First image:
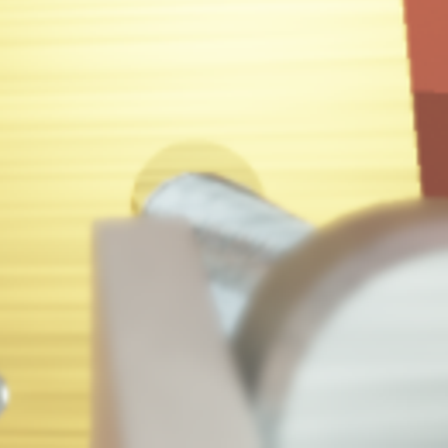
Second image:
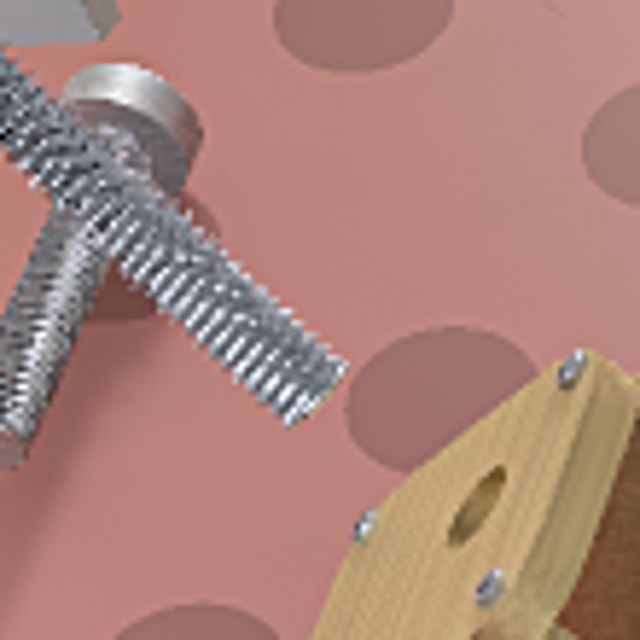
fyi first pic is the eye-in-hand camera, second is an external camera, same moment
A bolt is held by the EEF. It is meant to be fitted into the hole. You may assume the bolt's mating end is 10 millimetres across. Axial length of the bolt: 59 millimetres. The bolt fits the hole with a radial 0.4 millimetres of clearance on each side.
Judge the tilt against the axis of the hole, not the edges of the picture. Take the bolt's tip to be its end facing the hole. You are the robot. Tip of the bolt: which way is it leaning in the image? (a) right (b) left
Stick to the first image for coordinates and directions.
b
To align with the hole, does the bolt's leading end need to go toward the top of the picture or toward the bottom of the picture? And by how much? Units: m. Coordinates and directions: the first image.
0.000 m
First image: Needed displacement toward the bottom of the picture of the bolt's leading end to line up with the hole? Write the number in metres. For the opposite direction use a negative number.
0.000
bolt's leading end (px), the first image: (203, 243)
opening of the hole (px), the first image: (199, 209)
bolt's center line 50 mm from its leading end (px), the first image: (426, 419)
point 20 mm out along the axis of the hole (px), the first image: (194, 244)
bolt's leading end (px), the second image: (318, 399)
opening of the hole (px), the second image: (476, 508)
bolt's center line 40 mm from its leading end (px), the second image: (26, 122)
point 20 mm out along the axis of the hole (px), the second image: (321, 405)
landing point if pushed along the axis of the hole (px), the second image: (477, 504)
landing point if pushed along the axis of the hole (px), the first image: (207, 207)
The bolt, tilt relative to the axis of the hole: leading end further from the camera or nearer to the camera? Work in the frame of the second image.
nearer
